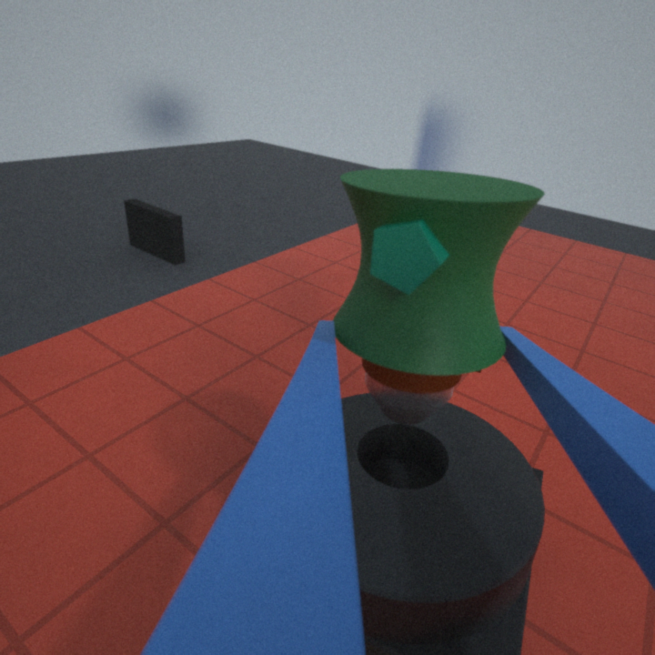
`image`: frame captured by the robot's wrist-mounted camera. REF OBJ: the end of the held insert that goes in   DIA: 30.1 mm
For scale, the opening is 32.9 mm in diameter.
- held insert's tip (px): (404, 409)
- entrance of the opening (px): (402, 453)
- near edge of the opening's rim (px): (399, 488)
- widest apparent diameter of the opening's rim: 93 px
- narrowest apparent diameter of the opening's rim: 64 px
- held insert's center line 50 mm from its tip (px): (424, 276)
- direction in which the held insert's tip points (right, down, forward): [-0.05, 0.90, 0.44]
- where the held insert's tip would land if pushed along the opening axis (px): (401, 443)
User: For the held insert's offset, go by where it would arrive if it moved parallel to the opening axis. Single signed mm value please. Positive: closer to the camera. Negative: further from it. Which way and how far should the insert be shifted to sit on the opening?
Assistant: 5.1
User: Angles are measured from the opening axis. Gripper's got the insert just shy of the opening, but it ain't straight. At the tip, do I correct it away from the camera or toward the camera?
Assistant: Away
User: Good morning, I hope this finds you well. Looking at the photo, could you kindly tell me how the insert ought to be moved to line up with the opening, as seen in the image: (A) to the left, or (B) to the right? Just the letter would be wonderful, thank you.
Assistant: B
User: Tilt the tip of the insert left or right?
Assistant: Right
